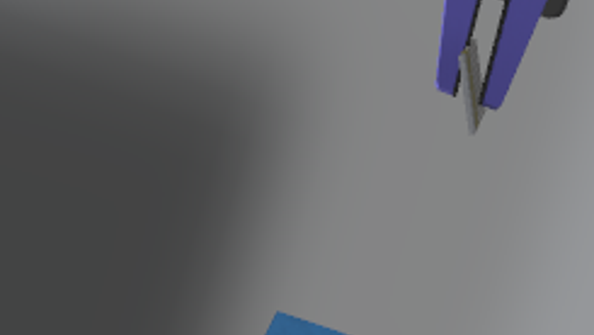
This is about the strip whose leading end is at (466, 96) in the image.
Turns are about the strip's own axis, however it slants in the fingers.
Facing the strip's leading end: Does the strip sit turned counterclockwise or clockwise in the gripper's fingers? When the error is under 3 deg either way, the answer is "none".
Counterclockwise
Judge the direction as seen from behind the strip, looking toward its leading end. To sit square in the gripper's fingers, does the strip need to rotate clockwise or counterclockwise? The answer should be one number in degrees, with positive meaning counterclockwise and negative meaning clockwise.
24
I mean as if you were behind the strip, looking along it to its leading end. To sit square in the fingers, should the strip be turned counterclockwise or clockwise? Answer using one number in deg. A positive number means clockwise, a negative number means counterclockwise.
-24
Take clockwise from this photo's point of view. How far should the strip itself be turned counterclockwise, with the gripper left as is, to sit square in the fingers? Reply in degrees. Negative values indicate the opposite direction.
-24
